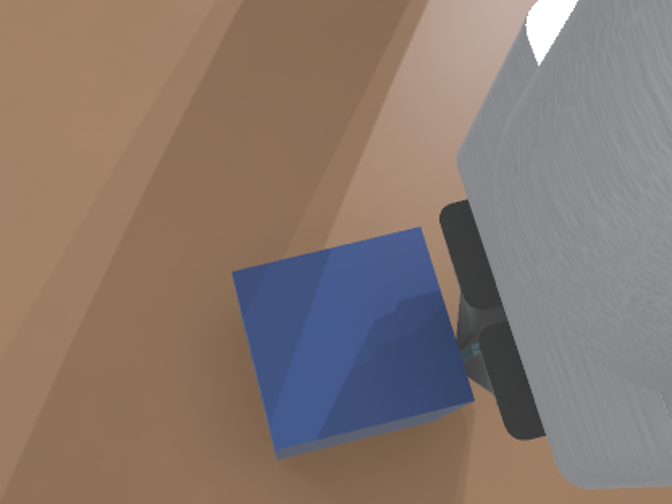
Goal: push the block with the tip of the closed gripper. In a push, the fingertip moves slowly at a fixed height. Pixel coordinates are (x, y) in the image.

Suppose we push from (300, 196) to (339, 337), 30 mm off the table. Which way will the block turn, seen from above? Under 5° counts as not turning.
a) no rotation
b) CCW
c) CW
a

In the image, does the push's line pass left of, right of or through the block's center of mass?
Through it

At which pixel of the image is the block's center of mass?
(342, 352)

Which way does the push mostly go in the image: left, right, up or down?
down
